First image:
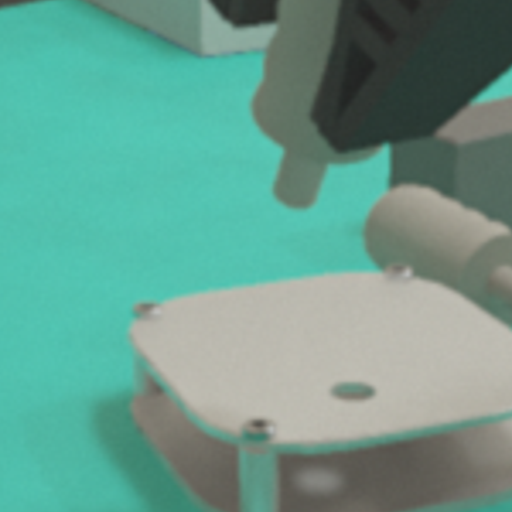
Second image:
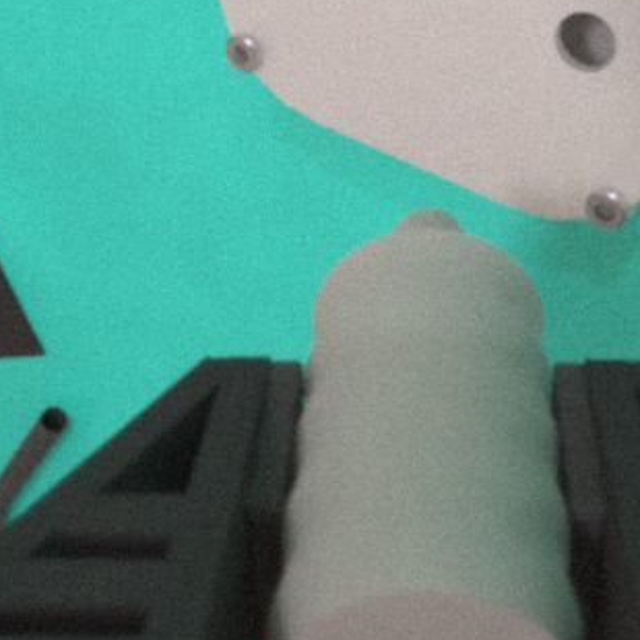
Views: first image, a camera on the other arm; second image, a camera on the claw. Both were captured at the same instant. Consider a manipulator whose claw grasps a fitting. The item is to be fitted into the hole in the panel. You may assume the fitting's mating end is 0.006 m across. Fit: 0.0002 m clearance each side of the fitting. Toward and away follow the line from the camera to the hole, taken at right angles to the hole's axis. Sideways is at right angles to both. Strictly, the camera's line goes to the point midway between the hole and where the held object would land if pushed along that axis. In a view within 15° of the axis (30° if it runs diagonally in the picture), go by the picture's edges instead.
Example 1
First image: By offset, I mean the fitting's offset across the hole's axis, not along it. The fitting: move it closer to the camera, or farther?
Farther

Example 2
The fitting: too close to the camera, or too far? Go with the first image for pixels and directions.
Too close

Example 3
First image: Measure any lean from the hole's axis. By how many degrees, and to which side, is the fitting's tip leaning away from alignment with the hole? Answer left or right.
14.5 degrees, left

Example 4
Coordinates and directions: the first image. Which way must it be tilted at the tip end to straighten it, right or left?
right

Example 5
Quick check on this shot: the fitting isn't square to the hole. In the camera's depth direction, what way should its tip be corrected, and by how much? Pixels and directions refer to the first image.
Toward the camera, 20.8°

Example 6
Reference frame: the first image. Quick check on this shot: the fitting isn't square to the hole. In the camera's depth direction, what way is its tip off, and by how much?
Away from the camera, 20.8°

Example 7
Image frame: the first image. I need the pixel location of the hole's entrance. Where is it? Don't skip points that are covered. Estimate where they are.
(353, 391)

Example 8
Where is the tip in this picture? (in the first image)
(293, 195)

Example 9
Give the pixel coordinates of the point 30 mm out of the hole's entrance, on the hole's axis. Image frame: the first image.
(357, 176)

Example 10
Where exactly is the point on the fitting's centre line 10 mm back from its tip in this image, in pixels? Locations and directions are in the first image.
(314, 133)

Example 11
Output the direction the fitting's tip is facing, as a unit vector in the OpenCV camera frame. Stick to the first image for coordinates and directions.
[-0.22, 0.70, 0.68]

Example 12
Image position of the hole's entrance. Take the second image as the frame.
(585, 42)

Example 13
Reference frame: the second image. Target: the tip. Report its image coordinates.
(429, 237)

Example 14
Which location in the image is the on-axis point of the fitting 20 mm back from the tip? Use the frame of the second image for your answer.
(427, 394)

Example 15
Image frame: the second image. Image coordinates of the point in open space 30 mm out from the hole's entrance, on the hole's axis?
(459, 182)

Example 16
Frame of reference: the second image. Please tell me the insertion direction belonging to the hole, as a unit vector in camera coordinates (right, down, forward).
[0.42, -0.44, 0.80]

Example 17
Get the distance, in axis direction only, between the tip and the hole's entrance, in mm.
27.8

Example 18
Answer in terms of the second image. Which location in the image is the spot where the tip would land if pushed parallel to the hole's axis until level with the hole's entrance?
(547, 102)

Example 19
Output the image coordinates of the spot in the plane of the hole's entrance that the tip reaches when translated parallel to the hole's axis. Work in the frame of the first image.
(292, 394)
